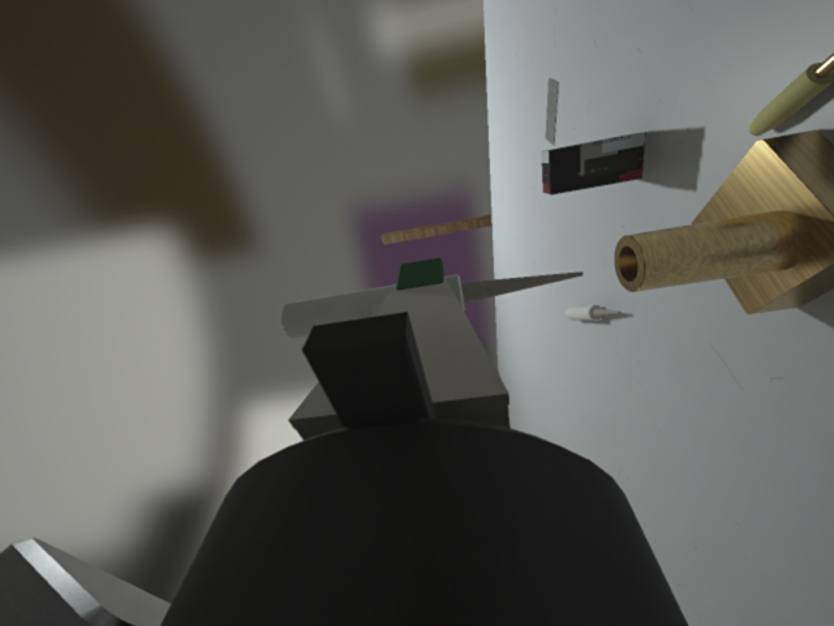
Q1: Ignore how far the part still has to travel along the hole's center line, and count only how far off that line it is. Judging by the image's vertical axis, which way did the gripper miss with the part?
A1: Down
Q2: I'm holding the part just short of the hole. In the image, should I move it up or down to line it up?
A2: up
